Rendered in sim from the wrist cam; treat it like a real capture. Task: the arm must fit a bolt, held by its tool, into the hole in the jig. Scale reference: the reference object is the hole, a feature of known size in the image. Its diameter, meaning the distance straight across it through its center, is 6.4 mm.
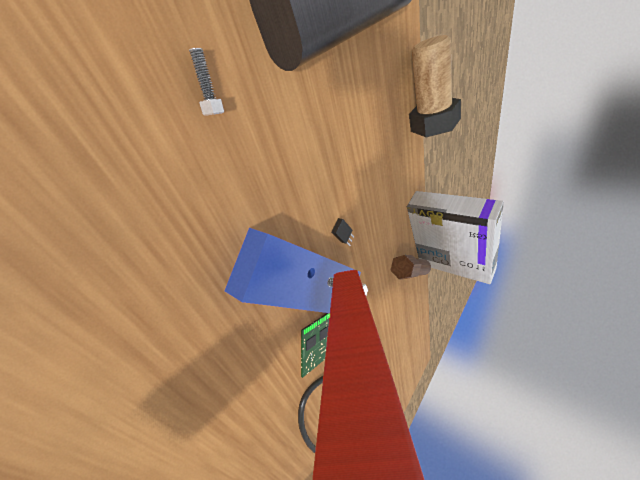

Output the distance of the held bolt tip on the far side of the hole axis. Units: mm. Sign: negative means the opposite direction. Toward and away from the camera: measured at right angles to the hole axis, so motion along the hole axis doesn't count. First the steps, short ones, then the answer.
Tip at [329, 281], hole at [311, 273]
Gap along the axis ≈ 14.7 mm
Pushed straight in, it lands at [309, 273]
Its miss has a component of 1.2 px nearer to the camera
Scale that way ≈ 1.08 px/mm
Offset = 1.2 / 1.08 = 1.1 mm
So: -1.1
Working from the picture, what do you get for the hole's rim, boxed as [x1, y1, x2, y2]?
[307, 267, 315, 278]
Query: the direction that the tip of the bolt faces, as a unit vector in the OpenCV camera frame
[-0.75, -0.17, 0.64]
